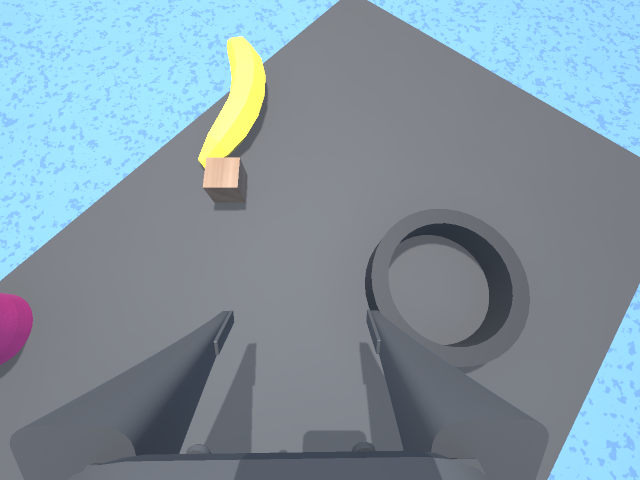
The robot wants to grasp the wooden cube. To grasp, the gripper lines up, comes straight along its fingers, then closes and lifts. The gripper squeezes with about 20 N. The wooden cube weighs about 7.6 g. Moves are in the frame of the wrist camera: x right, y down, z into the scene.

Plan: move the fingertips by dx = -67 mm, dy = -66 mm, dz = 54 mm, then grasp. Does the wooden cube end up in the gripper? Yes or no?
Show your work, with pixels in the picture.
Open fingertips: [160, 197] and [255, 198]
Their height above the table: 18 mm
Way in: clear.
Between the pads: nothing. They close 3 mm to the side of it.
Answer: No
